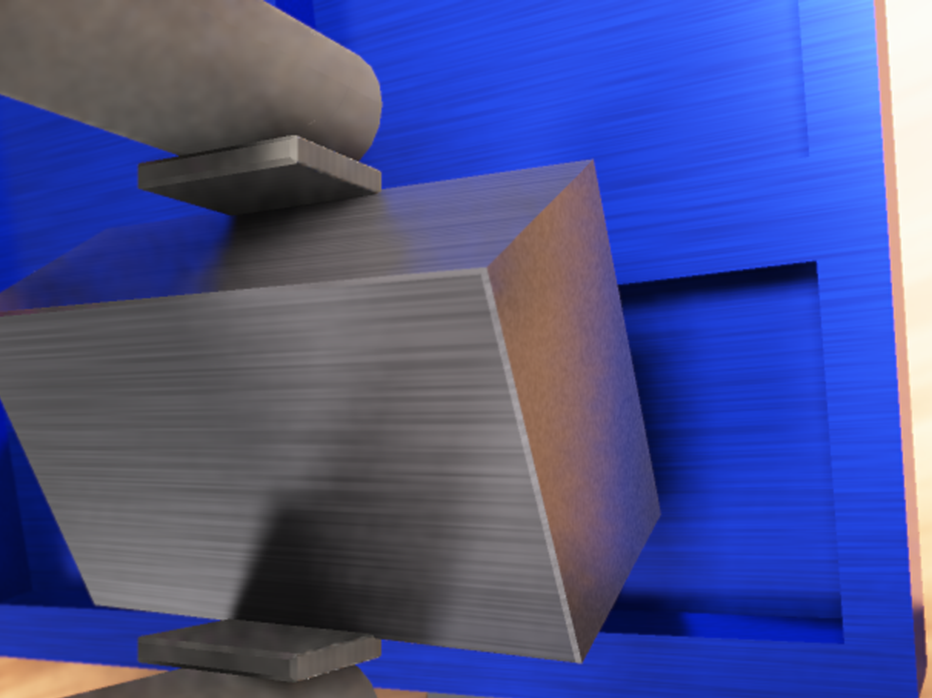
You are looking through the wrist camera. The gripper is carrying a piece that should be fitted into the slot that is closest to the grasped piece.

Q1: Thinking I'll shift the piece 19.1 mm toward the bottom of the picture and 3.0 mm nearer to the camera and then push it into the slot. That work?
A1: Not yet. Tilt the piece's rear end 19.3° toward the top of the picture and 8.5° nearer to the camera, pivoting on its leading end. Twist it 2.0° anticlockwise, as seen from its rear end. Then make that move, and guide it straight in.

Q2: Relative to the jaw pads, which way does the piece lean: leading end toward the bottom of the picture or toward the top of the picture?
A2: Up

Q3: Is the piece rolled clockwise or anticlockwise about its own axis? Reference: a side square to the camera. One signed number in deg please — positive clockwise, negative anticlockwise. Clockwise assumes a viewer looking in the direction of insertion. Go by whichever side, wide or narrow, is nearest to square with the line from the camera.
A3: 34.1

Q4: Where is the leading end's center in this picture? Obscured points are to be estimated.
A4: [365, 359]

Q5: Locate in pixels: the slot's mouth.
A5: [552, 466]

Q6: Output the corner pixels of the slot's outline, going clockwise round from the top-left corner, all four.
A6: [315, 321], [816, 260], [844, 644], [353, 621]

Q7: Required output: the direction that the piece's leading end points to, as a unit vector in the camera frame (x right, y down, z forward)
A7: [0.50, -0.51, 0.70]

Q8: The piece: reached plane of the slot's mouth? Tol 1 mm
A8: No

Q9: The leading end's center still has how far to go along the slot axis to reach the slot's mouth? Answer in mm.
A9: 31.3 mm

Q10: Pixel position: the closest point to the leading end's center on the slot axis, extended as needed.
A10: [446, 519]
